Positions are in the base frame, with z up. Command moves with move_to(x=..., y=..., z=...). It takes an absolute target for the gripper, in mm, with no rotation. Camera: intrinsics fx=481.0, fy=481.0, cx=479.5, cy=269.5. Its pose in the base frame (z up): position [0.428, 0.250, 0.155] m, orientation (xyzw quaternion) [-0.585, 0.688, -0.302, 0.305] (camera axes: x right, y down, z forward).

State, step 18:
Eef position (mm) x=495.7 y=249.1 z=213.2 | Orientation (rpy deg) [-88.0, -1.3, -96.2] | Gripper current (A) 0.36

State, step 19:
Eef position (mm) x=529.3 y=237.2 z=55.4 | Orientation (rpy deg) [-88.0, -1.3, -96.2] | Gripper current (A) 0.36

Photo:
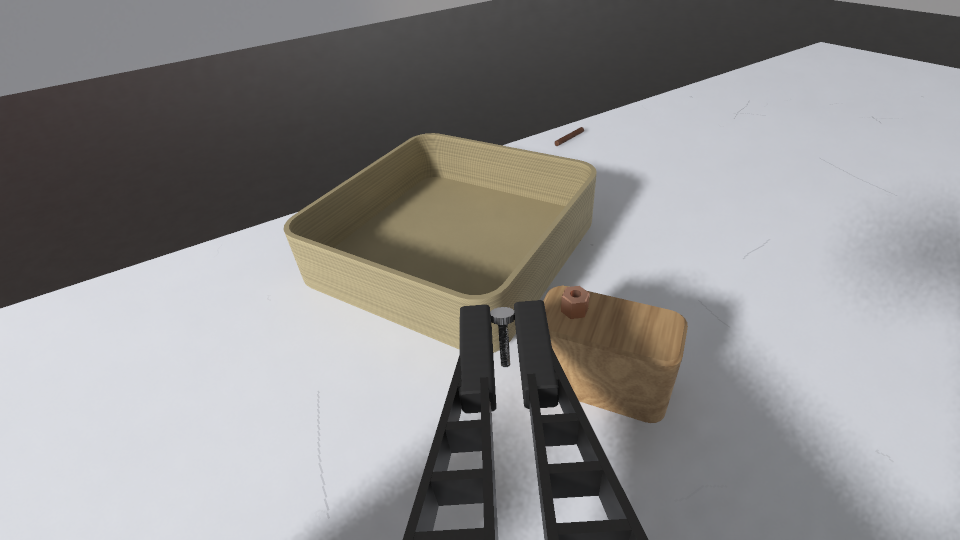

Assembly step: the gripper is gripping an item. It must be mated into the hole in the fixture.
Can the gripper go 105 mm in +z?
move_to(x=529.3, y=237.2, z=160.4)
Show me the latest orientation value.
[-88.0, -1.3, -96.2]
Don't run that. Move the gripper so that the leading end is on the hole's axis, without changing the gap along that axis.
move_to(x=556.4, y=207.7, z=55.4)
